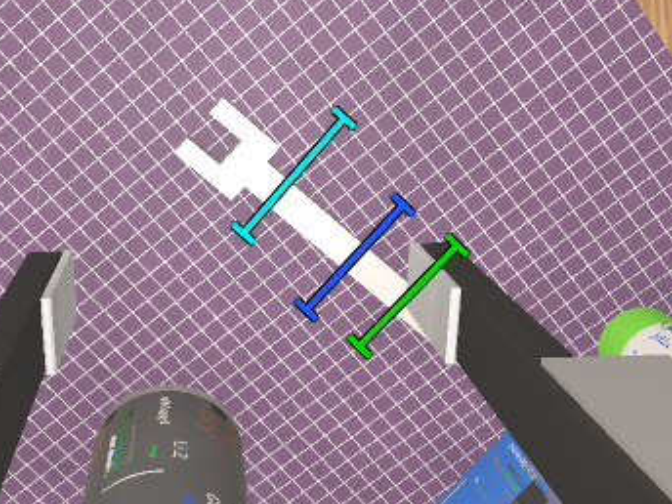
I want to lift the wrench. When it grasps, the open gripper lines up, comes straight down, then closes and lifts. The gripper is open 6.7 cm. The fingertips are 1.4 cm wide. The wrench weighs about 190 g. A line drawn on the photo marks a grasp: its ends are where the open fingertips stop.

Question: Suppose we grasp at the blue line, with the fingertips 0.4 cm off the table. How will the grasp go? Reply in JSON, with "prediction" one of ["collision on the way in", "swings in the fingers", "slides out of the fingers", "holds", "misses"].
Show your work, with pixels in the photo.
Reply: Open fingertips: (306, 309) and (403, 204)
Way in: clear.
The fingers overlap it by 0.4 cm from their tips.
Width at the pads: 1.4 cm
Once gripped, the pads press on it head-on.
Weight: about 190 g
Center of mass: (327, 233), 1.7 cm horizontally from the middle of where it's gripped
The pads can hold that.
Answer: {"prediction": "holds"}
